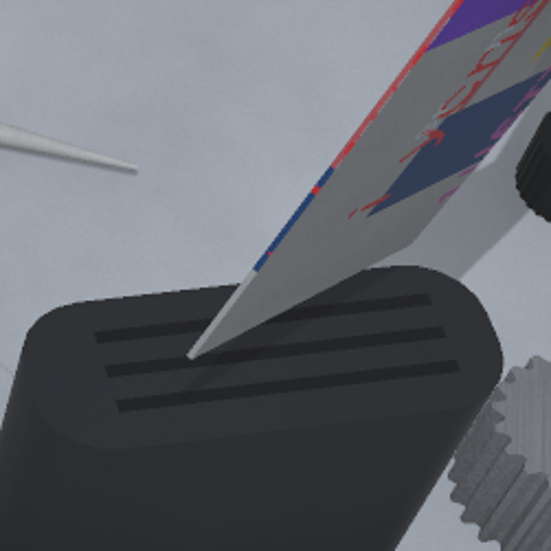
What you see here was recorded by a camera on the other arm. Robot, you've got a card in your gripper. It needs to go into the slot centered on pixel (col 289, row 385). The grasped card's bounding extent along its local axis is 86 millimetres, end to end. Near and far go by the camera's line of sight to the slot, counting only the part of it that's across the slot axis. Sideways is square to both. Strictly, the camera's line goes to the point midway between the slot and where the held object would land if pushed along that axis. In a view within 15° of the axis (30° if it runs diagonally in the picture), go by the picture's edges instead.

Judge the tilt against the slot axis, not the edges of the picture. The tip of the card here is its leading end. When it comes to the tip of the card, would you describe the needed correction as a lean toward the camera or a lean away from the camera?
Away
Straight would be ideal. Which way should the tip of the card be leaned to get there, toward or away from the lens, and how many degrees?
Away from the lens, 8.9°
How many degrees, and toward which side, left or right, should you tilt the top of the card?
12.5 degrees, left
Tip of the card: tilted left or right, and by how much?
Left by 12.5°
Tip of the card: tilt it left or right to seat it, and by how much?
Right by 12.5°
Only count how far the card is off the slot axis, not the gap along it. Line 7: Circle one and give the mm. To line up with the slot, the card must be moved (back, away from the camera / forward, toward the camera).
Back, away from the camera, 2.1 mm
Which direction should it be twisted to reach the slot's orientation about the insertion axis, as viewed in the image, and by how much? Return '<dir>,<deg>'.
clockwise,29.1
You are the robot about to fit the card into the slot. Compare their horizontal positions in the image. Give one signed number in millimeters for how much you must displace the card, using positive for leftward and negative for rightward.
-3.5 mm
